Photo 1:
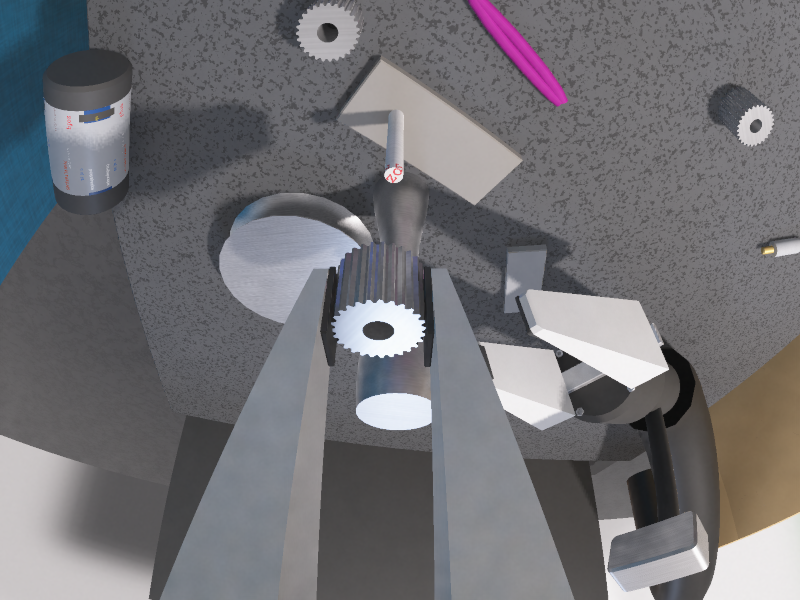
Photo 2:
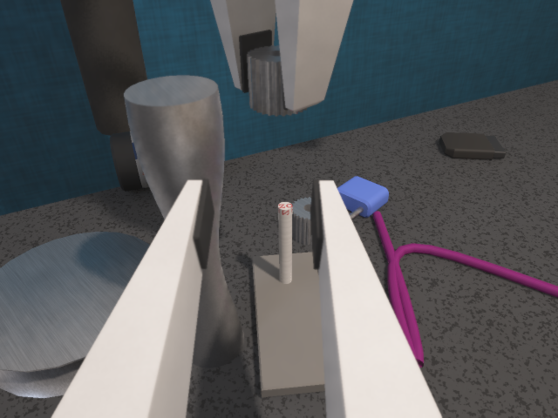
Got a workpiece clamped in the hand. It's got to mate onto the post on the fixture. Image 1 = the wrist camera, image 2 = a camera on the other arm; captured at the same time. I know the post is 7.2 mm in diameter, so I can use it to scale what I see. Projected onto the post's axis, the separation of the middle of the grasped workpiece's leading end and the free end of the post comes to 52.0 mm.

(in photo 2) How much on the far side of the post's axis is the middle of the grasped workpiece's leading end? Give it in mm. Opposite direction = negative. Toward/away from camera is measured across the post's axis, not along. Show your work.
Photo 2: leading end at (279, 104), post at (285, 205)
Photo 1: leading end at (380, 273), post at (393, 175)
Let g be the gap along the axis, d the offset away from photo 2's camera, and s the offset to the right in photo 2
s ≈ -2.1 mm
In photo 2 it looks 43.9 mm out along the axis: 0.82 g + 0.57 d = 43.9
In photo 1 it looks 29.2 mm out along the axis: 0.55 g - 0.53 d - 0.64 s = 29.2
Solving: g = 52.3 mm, d = 1.7 mm
Final answer: 1.7
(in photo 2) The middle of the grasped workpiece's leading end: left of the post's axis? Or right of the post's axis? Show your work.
Leading end at (279, 104), post at (285, 205)
Gap along the axis ≈ 52.0 mm
Pushed straight on, it lands at (281, 203)
Its miss has a component of 4.1 px left
Scale that way ≈ 1.99 px/mm
Offset = 4.1 / 1.99 = 2.1 mm
Final answer: left
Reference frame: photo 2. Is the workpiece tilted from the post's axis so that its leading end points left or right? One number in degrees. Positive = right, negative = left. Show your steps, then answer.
Leading end at (279, 104)
20 mm back along its center line: (279, 56)
If it were straight, that would be at (278, 56)
The difference has a component of 0.3 px right
At about 2.47 px/mm, that's 0.3 / 2.47 = 0.1 mm
Its rear end leans asin(0.1 / 20) = 0° that way
Final answer: 0
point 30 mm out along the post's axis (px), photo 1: (391, 225)
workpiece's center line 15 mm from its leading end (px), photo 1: (379, 312)
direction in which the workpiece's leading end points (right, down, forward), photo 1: [0.00, -0.76, 0.65]
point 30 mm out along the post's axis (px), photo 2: (284, 152)
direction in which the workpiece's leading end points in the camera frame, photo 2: [0.01, 0.81, 0.58]
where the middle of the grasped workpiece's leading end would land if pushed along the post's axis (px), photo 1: (386, 176)
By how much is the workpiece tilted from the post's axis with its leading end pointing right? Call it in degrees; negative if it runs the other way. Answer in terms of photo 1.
-1
